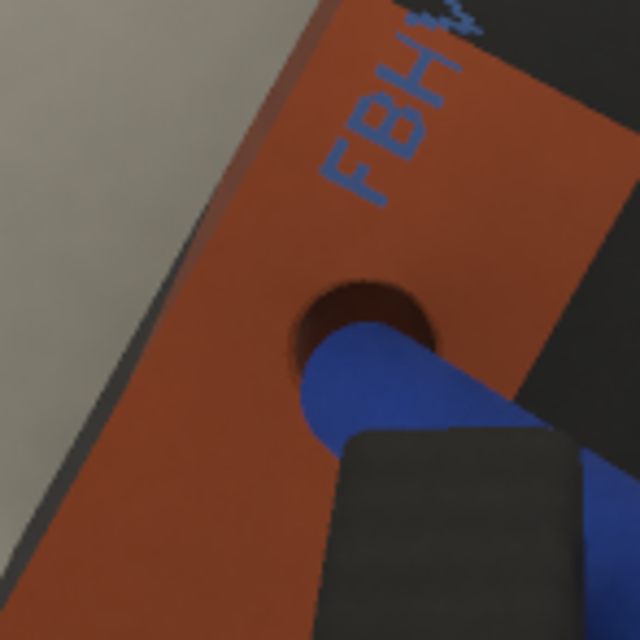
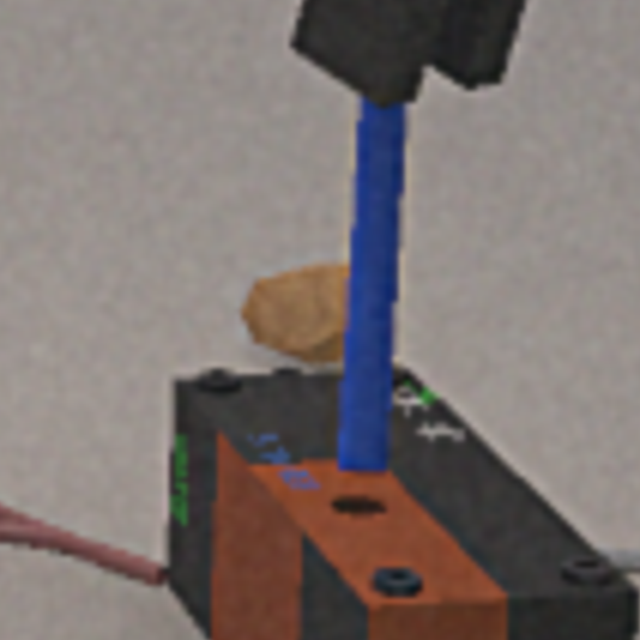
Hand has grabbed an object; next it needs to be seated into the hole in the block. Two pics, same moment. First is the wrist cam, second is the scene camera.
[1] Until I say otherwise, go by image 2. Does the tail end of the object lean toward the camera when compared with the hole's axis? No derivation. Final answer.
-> no

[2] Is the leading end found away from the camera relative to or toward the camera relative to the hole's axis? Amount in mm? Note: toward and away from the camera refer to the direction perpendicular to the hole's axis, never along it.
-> away, 0.5 mm

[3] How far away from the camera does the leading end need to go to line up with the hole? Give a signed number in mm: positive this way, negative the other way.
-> -0.5
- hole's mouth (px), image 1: (364, 353)
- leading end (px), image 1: (364, 389)
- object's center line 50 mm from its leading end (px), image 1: (619, 583)
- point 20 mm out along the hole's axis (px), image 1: (314, 532)
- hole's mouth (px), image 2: (358, 504)
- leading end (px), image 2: (362, 470)
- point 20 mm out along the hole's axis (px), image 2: (365, 367)
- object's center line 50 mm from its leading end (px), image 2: (382, 116)
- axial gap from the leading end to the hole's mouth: 4.8 mm
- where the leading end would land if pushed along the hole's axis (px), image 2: (360, 503)
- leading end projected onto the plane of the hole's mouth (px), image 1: (374, 350)
